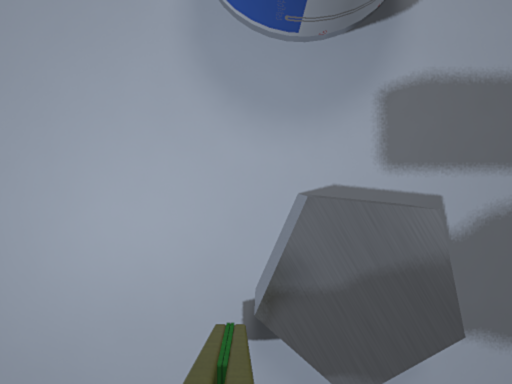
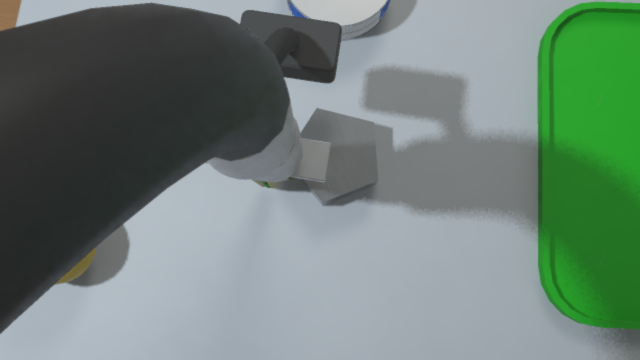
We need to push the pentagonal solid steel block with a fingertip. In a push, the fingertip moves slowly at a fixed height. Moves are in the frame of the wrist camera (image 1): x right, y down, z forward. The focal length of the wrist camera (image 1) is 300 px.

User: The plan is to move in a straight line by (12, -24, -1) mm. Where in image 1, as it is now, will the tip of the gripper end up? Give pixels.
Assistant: (263, 280)

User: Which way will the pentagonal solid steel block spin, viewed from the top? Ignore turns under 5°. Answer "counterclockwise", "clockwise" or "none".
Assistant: clockwise

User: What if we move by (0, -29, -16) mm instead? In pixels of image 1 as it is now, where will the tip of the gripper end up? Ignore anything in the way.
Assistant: (226, 278)
